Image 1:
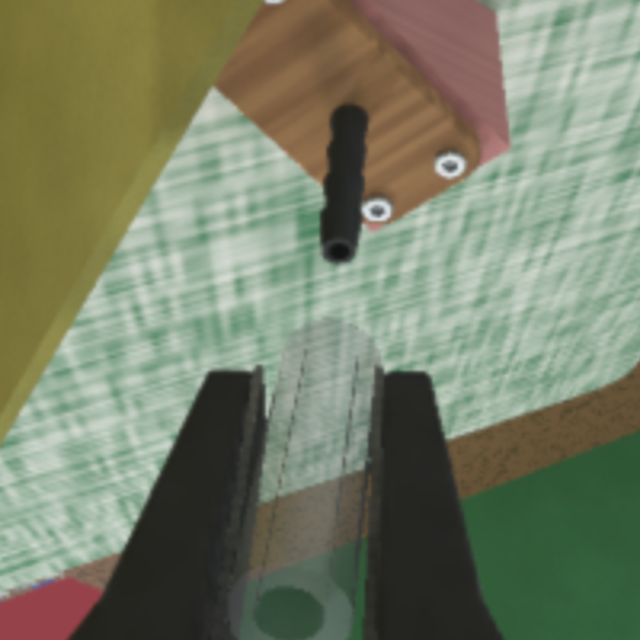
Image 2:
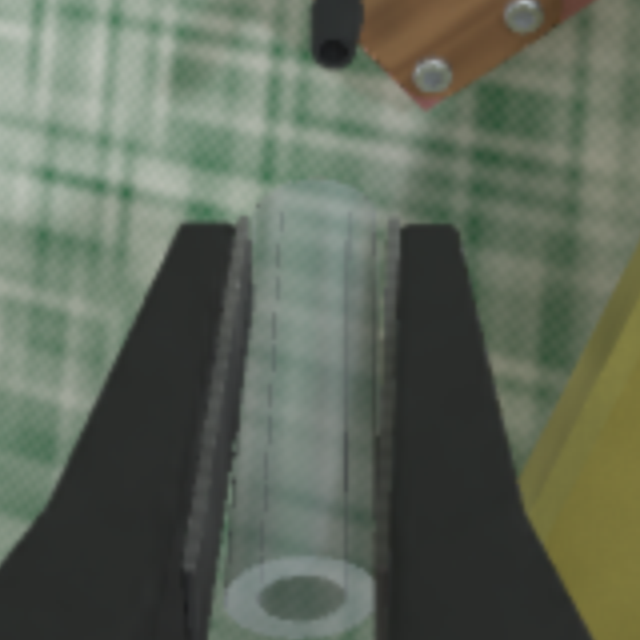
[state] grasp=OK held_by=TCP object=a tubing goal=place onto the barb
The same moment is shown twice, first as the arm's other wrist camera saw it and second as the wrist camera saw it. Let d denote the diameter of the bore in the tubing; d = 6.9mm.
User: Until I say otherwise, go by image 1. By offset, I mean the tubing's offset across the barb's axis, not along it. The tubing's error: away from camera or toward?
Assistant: Toward the camera.
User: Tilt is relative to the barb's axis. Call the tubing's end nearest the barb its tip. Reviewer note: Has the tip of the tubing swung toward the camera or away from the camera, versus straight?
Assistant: The tip has swung 9° away from the camera.
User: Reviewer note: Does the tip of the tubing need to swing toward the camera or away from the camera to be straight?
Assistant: The tip needs to swing 9° toward the camera.
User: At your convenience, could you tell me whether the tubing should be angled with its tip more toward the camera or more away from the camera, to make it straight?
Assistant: Toward
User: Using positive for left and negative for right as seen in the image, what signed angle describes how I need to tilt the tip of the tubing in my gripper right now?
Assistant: 4°
